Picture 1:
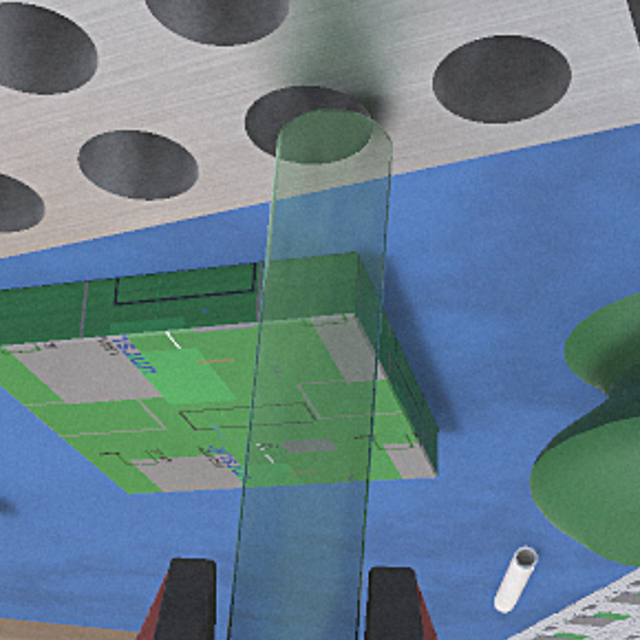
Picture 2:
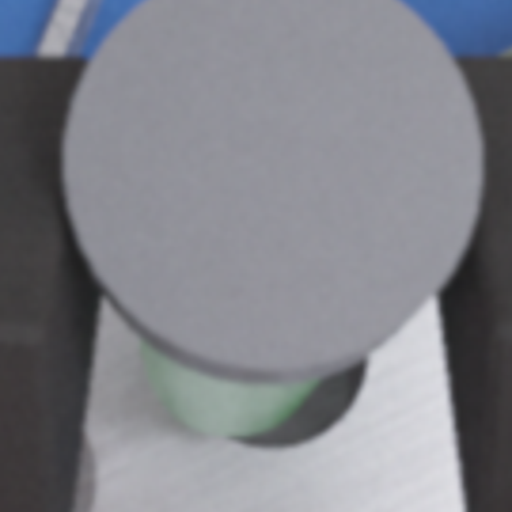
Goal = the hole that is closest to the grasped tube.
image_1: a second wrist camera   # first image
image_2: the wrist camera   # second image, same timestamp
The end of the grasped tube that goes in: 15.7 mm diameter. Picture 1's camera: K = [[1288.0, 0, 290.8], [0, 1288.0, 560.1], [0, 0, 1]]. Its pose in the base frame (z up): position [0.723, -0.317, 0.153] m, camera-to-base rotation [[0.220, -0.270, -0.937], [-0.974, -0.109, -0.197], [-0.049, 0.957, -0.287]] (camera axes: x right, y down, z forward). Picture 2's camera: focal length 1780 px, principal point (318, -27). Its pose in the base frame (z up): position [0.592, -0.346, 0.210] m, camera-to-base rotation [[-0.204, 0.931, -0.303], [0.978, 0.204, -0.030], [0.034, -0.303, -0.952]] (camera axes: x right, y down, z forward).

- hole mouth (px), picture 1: (308, 126)
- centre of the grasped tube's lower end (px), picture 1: (335, 141)
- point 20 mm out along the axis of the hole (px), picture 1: (301, 258)
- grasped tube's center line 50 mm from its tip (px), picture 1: (305, 488)
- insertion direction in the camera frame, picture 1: [0.05, -0.96, 0.29]
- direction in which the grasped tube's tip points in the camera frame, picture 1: [0.08, -0.95, 0.29]
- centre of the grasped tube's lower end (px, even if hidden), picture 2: (231, 346)
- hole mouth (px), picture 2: (273, 349)
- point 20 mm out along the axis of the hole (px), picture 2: (276, 323)
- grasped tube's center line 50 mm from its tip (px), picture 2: (250, 262)
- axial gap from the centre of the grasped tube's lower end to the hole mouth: 2.0 mm
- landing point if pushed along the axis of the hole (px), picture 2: (232, 349)
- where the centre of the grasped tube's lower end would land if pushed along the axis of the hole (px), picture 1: (336, 128)
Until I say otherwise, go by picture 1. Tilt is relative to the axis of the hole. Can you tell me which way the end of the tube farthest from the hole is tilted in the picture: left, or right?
Left
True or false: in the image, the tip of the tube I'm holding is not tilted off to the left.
True
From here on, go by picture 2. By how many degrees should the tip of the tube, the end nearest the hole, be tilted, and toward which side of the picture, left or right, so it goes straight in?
2.1° to the right
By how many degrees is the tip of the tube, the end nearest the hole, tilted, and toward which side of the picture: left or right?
2.1° to the left
